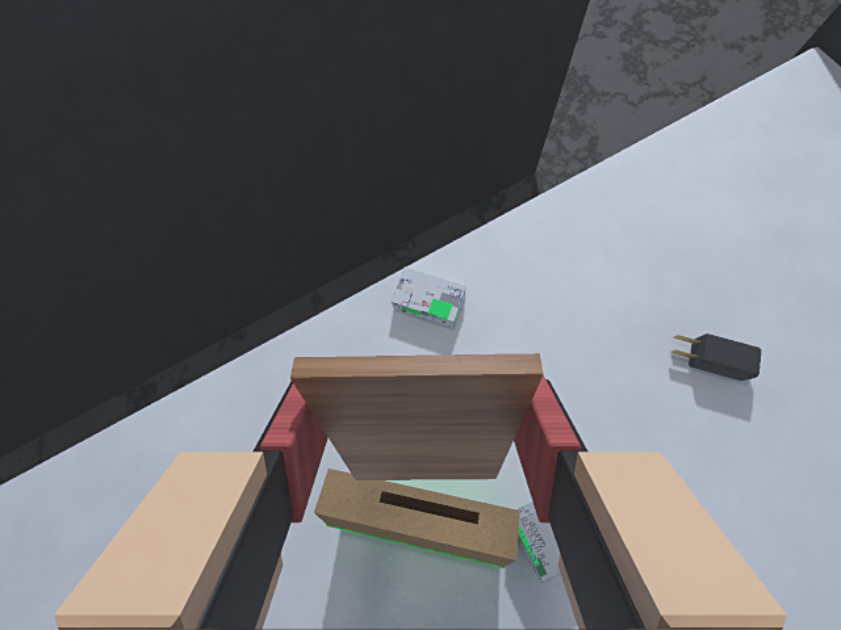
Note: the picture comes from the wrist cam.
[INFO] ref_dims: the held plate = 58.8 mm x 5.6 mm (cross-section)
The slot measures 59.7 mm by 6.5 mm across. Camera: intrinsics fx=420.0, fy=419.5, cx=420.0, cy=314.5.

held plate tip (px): (425, 473)
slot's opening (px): (428, 507)
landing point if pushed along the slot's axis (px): (424, 512)
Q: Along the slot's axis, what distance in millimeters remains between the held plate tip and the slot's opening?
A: Hard to tell from nearly end-on: about 66 to 95 mm. A look from the side would settle it.
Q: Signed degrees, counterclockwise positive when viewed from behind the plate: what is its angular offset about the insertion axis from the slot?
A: +12
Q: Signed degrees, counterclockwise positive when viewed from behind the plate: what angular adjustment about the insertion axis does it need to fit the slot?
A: -12
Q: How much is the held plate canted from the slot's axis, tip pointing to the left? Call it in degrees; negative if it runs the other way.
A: -2
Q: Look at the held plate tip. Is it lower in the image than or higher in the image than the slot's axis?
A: lower
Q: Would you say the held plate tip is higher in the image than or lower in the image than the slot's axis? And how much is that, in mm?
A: lower, 2.5 mm
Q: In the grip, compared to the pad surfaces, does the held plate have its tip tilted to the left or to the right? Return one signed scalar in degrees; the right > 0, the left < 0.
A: 2
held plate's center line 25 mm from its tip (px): (423, 455)
